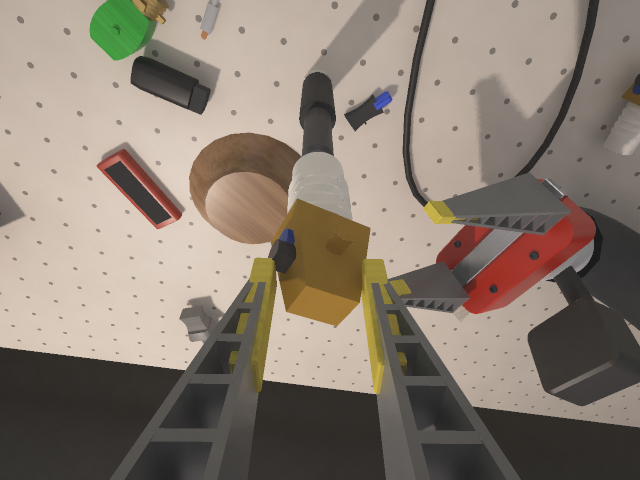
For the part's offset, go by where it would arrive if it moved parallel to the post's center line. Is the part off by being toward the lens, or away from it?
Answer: Toward the lens, 7.0 mm.
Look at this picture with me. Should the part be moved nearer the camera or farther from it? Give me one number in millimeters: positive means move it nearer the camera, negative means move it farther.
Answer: -7.0 mm
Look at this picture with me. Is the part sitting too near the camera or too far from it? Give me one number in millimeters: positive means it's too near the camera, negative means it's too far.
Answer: +7.0 mm
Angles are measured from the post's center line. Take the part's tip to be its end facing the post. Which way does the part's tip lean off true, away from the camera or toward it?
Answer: Toward
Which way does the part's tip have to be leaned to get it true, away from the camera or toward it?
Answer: Away
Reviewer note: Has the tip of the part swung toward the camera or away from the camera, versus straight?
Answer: The tip has swung 5° toward the camera.
